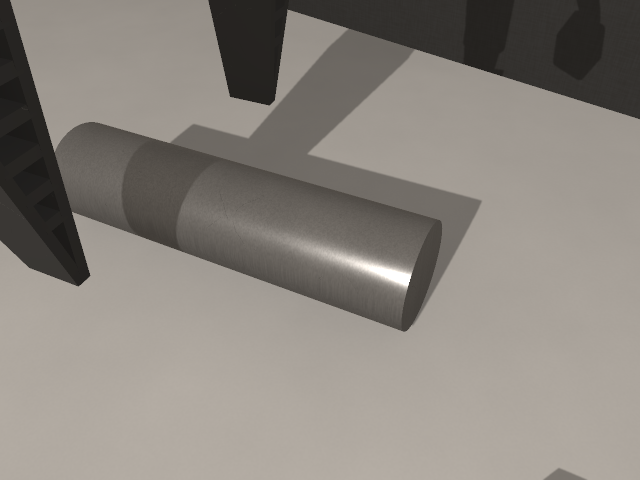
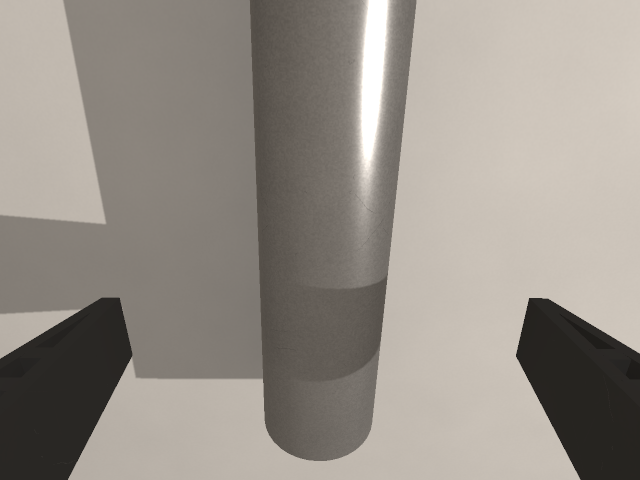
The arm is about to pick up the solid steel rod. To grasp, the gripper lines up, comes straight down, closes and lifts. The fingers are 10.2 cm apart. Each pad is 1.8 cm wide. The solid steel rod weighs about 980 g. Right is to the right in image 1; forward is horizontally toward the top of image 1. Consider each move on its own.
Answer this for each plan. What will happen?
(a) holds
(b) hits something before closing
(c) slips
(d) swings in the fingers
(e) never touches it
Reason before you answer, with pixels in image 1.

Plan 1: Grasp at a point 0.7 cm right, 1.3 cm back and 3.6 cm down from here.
Open fingertips: (112, 381) and (272, 193)
Their height above the table: -0.6 cm
Way in: a finger hits the table at (120, 391).
Answer: b

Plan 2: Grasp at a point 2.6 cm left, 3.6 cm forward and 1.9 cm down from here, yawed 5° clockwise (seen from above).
Open fingertips: (31, 231) and (211, 103)
Their height above the table: 1.0 cm
Way in: clear.
The fingers overlap it by 2.4 cm from their tips.
Width at the pads: 3.4 cm
Once gripped, the pads press on it head-on.
Weight: about 980 g
Center of mass: (235, 215), 6.3 cm horizontally from the middle of where it's gripped
That's more twist than the pads can resist.
Answer: d

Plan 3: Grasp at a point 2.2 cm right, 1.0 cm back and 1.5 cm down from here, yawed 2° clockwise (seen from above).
Open fingertips: (143, 326) and (309, 146)
Their height above the table: 1.5 cm
Way in: clear.
The fingers overlap it by 2.0 cm from their tips.
Width at the pads: 3.4 cm
Once gripped, the pads press on it head-on.
Weight: about 980 g
Center of mass: (235, 215), 0.1 cm horizontally from the middle of where it's gripped
The pads can hold that.
Answer: a

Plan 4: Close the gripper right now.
Open fingertips: (65, 266) and (249, 101)
Their height above the table: 3.0 cm
Way in: clear.
The fingers overlap it by 0.5 cm from their tips.
They meet a corner or a slope.
That's too steep for friction to hold.
Answer: c

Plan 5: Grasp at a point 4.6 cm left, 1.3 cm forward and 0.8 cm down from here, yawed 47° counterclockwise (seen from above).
Open fingertips: (51, 105) and (69, 257)
Their height above the table: 2.2 cm
Way in: clear.
The fingers overlap it by 1.3 cm from their tips.
They meet a corner or a slope.
That's too steep for friction to hold.
Answer: c
